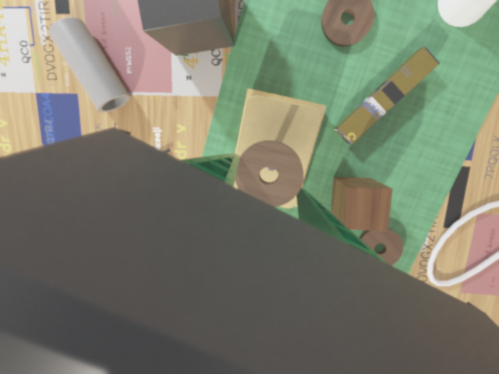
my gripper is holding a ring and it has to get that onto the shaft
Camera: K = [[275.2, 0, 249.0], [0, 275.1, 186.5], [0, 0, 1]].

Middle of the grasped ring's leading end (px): [269, 173]
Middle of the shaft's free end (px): [271, 166]
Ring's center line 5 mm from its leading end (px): [268, 175]
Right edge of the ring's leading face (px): [302, 178]
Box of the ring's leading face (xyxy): [236, 140, 302, 203]
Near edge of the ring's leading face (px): [274, 140]
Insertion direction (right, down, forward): [0.11, -0.34, 0.93]
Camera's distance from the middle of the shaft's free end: 18.6 cm
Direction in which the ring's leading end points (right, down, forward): [0.11, -0.34, 0.93]
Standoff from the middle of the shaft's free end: 8 mm
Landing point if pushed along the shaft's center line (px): [269, 169]
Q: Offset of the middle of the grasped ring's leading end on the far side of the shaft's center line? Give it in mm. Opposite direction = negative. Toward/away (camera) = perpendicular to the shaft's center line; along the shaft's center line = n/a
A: 2
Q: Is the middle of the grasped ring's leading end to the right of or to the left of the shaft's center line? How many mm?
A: Left, 1 mm
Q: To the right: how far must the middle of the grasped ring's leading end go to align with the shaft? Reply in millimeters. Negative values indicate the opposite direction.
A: 1
